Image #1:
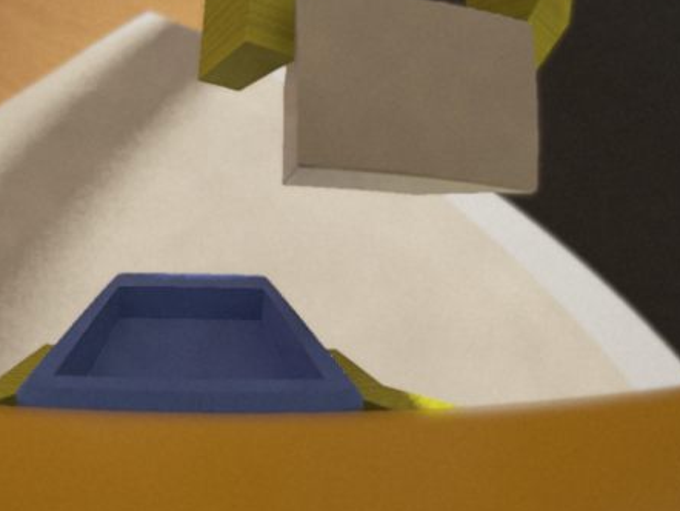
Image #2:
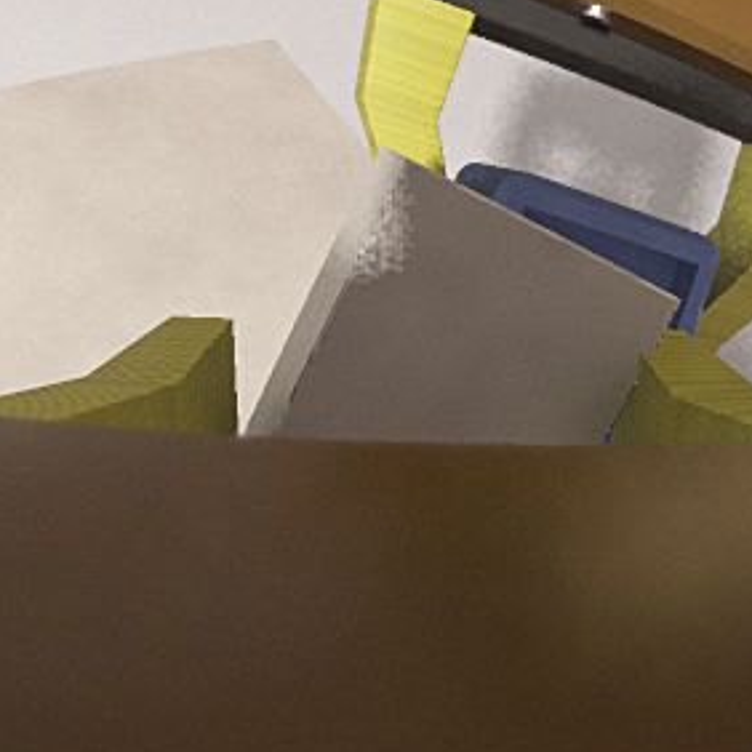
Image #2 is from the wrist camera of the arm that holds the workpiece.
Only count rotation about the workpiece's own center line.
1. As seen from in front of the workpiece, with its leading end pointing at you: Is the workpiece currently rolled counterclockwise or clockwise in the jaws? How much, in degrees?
26° counterclockwise

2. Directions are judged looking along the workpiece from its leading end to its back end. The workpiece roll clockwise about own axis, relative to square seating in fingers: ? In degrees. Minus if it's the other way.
-26

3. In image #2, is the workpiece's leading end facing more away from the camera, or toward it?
away

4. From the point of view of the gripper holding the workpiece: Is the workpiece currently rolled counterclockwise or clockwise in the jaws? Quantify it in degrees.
26° clockwise
